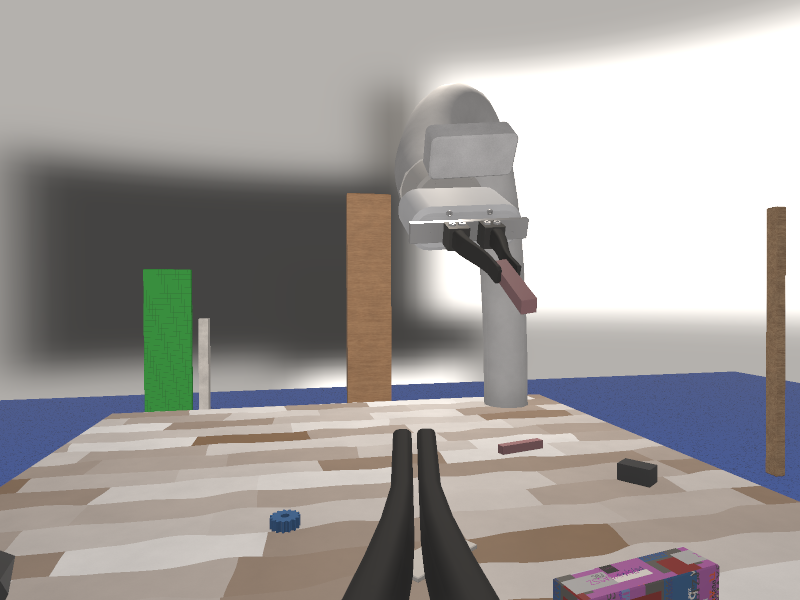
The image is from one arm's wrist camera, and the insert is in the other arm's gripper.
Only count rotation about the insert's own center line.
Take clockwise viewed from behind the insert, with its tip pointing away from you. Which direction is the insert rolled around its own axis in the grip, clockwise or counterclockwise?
clockwise
